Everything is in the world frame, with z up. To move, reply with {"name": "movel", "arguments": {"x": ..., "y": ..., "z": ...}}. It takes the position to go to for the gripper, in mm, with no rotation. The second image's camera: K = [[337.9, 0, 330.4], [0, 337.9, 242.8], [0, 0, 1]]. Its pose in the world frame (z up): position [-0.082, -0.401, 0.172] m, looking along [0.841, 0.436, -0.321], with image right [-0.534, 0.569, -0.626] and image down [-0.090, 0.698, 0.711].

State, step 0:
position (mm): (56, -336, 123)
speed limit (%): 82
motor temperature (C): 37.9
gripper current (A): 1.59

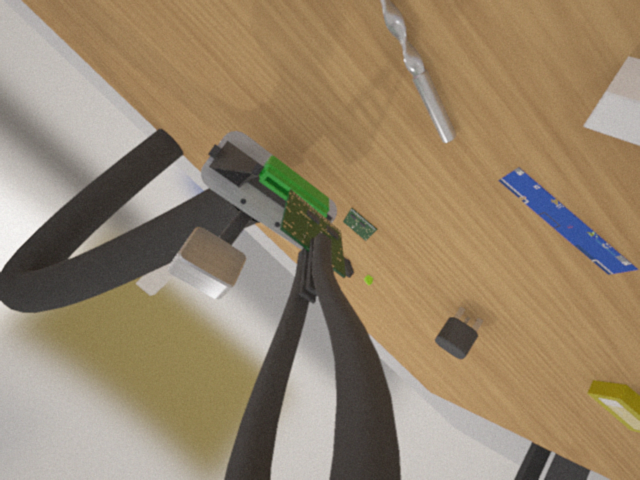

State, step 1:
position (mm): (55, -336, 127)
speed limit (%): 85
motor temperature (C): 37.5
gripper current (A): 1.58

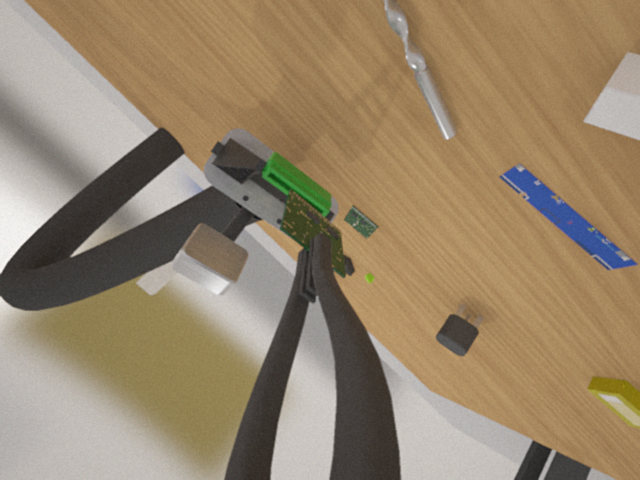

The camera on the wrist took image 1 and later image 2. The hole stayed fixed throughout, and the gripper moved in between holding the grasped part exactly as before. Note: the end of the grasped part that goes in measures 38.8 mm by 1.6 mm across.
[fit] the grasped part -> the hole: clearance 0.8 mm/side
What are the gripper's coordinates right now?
(55, -336, 127)
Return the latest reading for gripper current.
1.58 A
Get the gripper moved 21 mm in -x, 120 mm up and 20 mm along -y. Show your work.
Now at (55, -336, 127)
Move by (-21, -20, 120)
x: 55 - 21 = 34
y: -336 - 20 = -356
z: 127 + 120 = 247
=> {"name": "movel", "arguments": {"x": 34, "y": -356, "z": 247}}
